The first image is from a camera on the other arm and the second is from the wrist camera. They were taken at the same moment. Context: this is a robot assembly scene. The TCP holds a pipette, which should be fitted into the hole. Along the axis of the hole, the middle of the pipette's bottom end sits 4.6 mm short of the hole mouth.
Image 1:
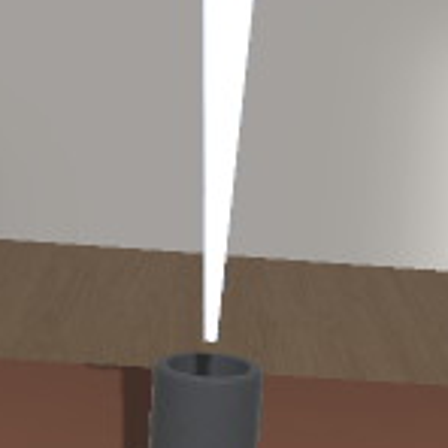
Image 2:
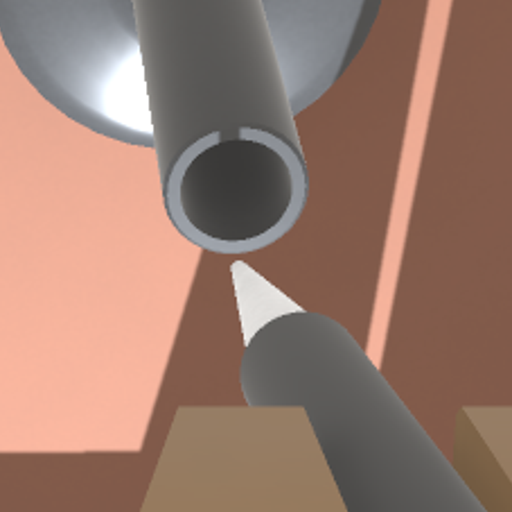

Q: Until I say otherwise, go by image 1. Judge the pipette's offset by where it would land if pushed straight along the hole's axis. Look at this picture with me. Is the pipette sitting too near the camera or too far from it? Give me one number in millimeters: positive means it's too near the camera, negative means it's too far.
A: +5 mm
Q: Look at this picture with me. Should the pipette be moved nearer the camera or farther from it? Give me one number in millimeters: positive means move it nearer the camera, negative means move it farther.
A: -5 mm
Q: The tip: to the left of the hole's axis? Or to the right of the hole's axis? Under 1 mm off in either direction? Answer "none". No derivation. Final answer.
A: none
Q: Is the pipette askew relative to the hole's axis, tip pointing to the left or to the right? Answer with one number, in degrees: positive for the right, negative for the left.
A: +1
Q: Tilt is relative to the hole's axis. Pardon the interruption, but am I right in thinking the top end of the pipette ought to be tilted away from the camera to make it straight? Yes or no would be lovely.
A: No
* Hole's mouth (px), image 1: [208, 365]
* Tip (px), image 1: [210, 340]
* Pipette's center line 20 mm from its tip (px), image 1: [218, 174]
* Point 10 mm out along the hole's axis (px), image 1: [214, 285]
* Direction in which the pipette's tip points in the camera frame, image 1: [-0.04, 0.99, -0.10]
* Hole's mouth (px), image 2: [236, 190]
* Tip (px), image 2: [238, 268]
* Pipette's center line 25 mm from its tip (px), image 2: [266, 314]
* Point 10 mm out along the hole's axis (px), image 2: [247, 243]
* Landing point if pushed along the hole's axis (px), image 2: [233, 244]
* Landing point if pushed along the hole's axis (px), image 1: [207, 377]
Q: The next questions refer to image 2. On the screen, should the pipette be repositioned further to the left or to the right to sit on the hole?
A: It should be repositioned further to the right.
